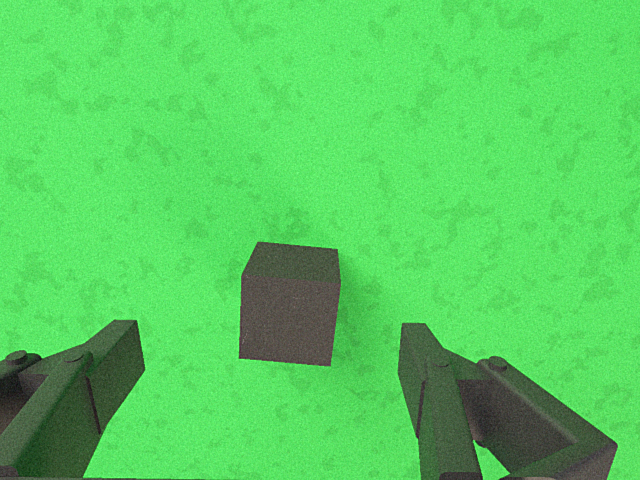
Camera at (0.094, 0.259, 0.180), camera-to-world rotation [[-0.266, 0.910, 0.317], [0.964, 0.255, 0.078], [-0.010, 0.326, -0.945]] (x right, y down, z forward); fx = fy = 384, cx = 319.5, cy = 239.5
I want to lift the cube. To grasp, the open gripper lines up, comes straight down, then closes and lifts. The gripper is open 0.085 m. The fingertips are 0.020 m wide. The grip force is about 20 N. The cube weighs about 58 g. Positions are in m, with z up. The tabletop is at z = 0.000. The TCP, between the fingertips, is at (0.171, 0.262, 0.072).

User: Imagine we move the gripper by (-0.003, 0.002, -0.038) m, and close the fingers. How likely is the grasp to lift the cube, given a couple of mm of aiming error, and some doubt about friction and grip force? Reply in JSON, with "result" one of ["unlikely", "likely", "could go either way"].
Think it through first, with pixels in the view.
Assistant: Open fingertips: (187, 288) and (389, 291)
Their height above the table: 0.034 m
Way in: clear.
The fingers overlap it by 0.006 m from their tips.
Width at the pads: 0.040 m
Once gripped, the pads press on it head-on.
Weight: about 58 g
Center of mass: (291, 299), 0.013 m horizontally from the middle of where it's gripped
The pads can hold that.
Answer: {"result": "likely"}
